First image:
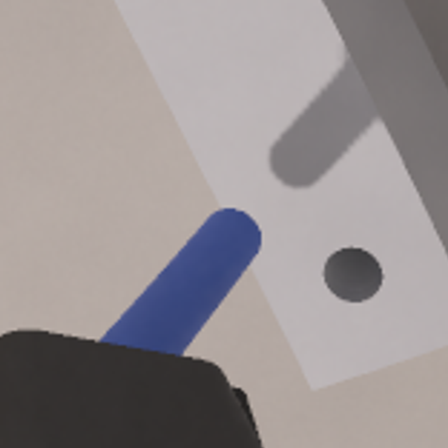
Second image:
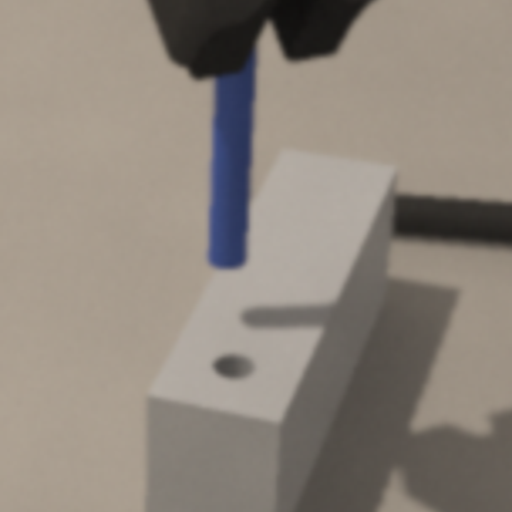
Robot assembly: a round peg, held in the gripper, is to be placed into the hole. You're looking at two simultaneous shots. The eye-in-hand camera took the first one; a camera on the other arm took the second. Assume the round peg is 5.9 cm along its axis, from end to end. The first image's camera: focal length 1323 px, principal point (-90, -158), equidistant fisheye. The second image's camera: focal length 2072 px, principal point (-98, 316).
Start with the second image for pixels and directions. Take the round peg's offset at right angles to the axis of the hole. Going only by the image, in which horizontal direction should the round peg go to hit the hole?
Rightward
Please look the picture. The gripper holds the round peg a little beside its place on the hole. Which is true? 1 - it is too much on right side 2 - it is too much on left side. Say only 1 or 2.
2
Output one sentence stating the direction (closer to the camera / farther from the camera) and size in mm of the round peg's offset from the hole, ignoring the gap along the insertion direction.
The round peg is 9.6 mm farther from the camera.
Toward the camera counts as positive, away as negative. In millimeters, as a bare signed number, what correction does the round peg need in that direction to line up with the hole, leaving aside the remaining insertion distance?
9.6
